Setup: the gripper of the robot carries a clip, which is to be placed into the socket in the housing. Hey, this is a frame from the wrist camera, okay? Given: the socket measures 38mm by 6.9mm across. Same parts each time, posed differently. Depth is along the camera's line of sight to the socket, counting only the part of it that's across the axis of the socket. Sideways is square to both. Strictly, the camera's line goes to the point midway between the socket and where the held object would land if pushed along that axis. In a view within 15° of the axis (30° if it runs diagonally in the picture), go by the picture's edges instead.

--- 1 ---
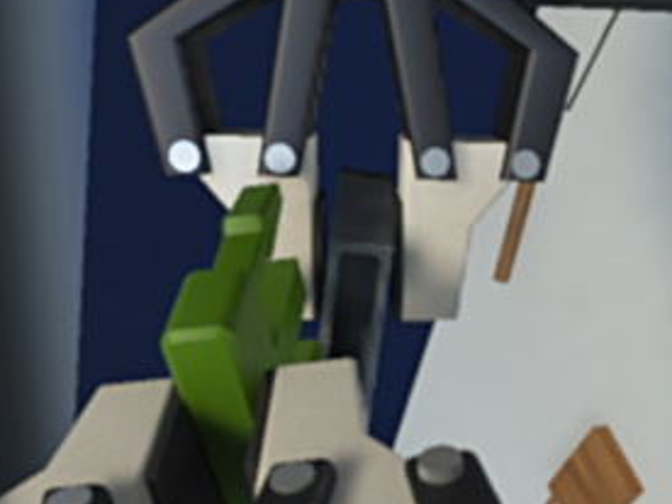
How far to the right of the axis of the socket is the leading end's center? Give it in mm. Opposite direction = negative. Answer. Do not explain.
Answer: -12
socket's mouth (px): (348, 352)

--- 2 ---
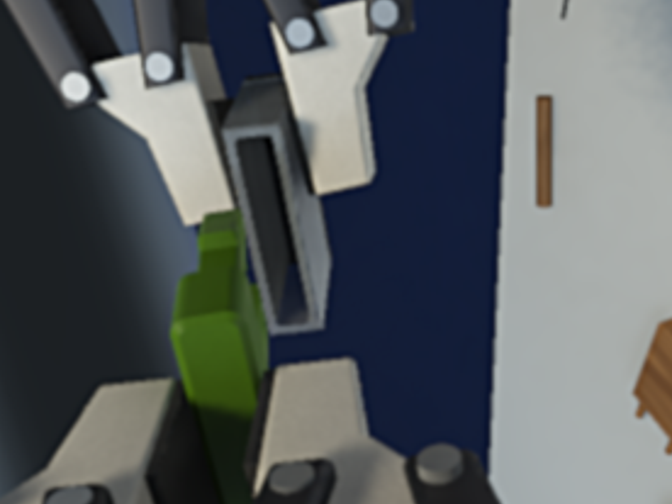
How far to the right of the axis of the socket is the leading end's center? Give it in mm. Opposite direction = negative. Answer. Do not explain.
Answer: -2
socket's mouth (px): (274, 236)

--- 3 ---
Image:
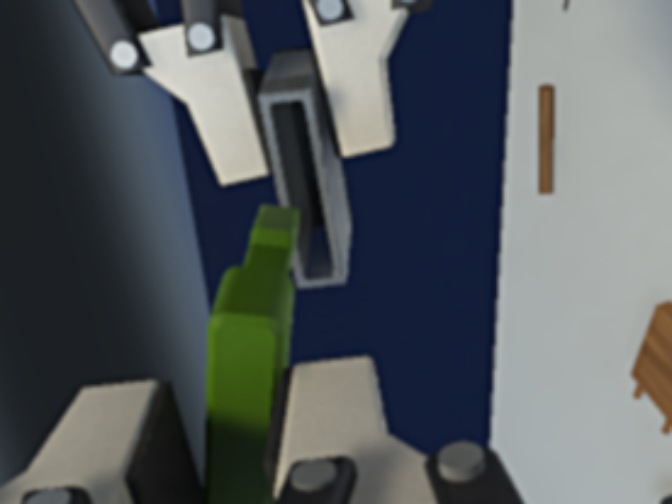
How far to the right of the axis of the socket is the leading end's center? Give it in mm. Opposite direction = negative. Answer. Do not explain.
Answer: -1
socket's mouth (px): (304, 194)

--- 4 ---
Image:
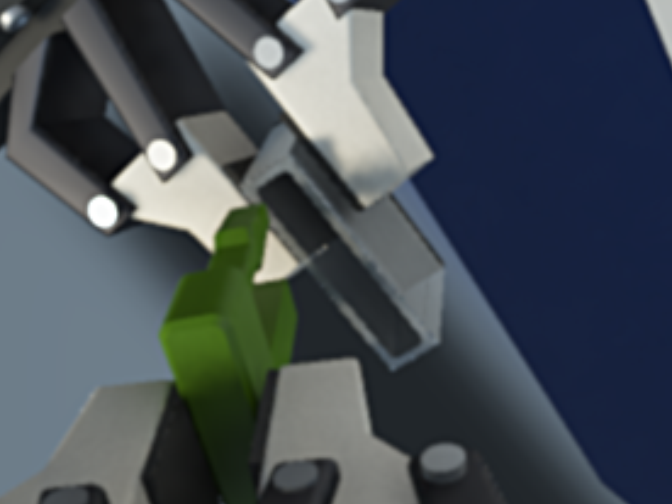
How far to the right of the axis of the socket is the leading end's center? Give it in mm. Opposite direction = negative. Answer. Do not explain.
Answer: -9
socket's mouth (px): (343, 269)

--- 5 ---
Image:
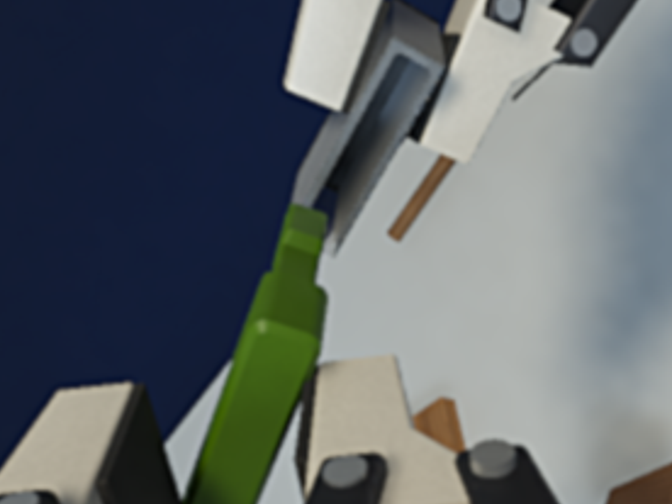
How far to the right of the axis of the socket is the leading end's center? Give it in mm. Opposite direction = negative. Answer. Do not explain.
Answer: -11
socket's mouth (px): (362, 154)
